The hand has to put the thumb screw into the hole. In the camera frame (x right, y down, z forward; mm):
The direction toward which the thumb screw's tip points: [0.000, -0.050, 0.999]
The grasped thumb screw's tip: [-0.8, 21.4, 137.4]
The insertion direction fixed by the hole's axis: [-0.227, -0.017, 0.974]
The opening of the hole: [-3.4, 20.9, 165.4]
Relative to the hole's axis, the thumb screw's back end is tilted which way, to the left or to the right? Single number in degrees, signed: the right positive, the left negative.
-13

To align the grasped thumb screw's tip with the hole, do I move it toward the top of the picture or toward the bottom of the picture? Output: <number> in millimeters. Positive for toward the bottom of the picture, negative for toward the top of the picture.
-0.1

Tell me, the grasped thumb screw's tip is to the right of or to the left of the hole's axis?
Left

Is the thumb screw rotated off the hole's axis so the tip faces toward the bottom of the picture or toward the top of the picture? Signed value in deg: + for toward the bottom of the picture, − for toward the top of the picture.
-2
